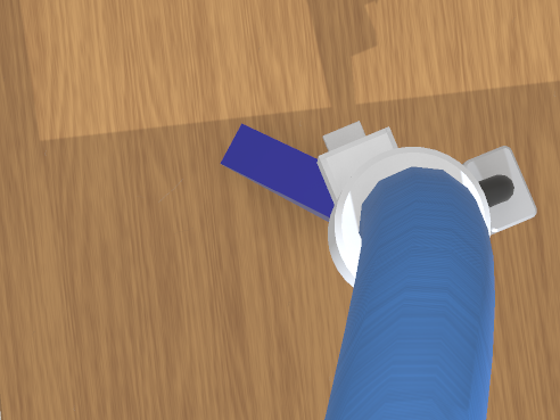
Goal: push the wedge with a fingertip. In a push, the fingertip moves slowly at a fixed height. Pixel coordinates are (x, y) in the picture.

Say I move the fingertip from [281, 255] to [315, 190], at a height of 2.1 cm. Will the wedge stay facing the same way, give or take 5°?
No.
